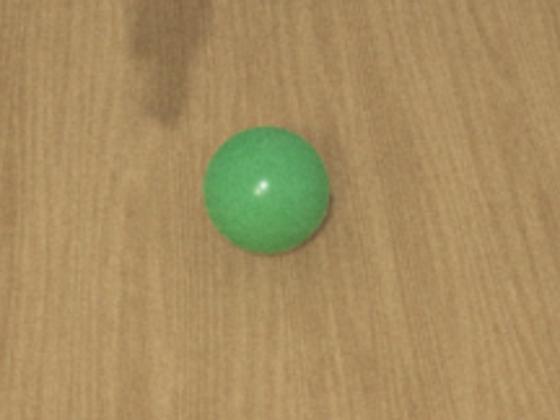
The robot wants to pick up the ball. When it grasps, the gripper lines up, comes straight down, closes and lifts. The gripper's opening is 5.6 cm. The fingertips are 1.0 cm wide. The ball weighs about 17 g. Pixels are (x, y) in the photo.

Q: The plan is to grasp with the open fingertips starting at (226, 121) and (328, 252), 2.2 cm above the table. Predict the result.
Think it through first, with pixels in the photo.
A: Way in: clear.
The fingers overlap it by 1.6 cm from their tips.
Width at the pads: 3.6 cm
Once gripped, the pads press on it about 10° from head-on.
Weight: about 17 g
Center of mass: (266, 189), 0.2 cm horizontally from the middle of where it's gripped
The pads can hold that.
Answer: It's held firmly, and lifts cleanly.
